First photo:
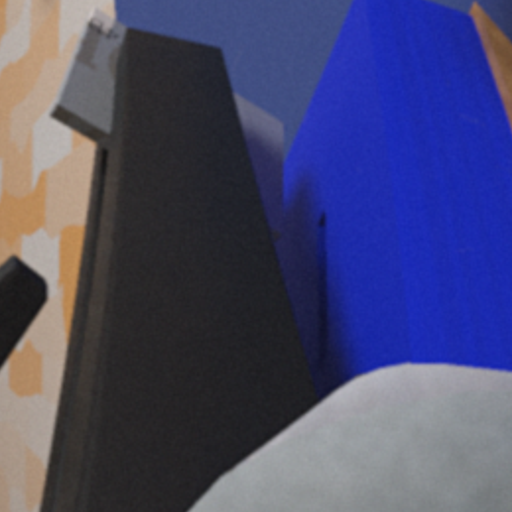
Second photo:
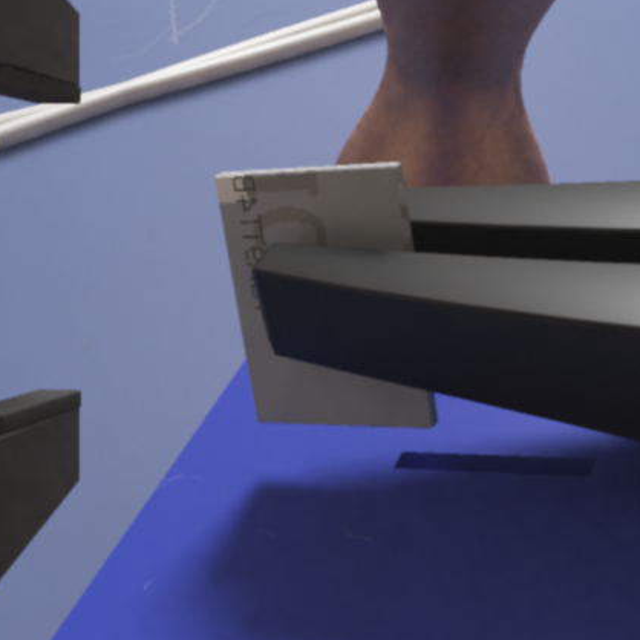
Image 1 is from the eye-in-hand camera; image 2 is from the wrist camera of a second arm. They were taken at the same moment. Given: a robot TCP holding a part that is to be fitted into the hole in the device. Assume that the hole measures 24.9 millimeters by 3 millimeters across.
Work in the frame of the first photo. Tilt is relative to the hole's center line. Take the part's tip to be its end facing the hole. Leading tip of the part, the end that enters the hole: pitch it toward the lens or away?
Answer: Toward the lens
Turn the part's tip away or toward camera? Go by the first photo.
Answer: toward
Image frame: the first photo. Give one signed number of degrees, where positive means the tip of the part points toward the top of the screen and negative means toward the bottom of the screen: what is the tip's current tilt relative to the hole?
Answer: -13
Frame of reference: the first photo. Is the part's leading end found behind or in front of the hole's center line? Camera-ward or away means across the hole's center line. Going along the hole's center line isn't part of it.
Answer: Behind
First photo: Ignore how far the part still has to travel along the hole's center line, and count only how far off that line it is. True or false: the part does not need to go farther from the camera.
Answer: True
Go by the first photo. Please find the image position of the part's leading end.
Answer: (279, 180)
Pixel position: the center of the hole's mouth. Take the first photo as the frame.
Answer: (322, 283)
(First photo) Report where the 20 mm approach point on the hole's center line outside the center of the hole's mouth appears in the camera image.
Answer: (160, 239)
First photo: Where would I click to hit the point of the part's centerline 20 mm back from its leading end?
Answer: (153, 104)
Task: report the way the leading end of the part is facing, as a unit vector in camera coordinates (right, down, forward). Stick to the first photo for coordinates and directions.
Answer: [0.84, 0.50, 0.22]
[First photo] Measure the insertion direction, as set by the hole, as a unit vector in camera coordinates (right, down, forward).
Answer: [0.96, 0.28, 0.04]
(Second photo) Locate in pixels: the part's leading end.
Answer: (345, 423)
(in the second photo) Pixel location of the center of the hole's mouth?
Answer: (492, 463)
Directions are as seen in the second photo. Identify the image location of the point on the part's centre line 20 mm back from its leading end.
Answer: (320, 266)
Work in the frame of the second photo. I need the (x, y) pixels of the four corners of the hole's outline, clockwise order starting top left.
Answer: (401, 451), (595, 458), (589, 476), (393, 468)
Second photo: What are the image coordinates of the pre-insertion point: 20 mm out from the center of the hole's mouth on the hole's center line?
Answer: (451, 328)
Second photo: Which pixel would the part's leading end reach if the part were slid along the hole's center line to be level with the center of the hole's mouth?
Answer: (358, 458)
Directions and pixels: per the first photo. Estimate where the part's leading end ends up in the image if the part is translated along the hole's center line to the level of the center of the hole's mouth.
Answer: (320, 191)
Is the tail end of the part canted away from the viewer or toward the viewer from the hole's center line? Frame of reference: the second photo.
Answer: Away
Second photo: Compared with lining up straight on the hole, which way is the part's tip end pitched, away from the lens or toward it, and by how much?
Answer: Toward the lens, 15°
